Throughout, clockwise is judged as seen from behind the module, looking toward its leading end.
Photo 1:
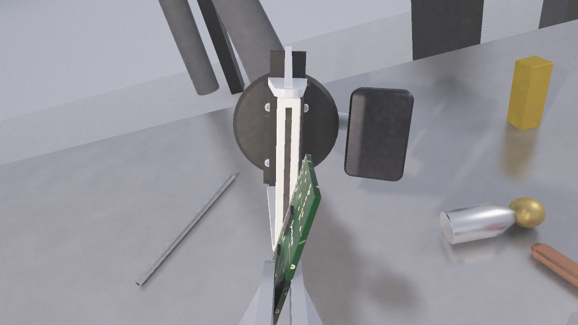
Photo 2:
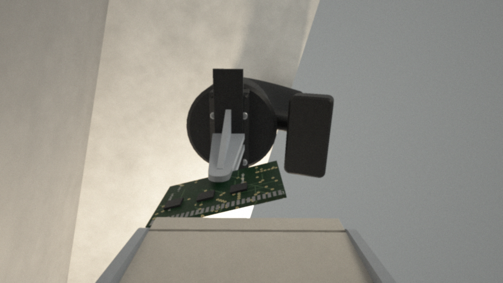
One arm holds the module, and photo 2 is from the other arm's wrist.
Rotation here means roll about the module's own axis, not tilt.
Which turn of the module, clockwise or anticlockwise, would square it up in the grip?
anticlockwise
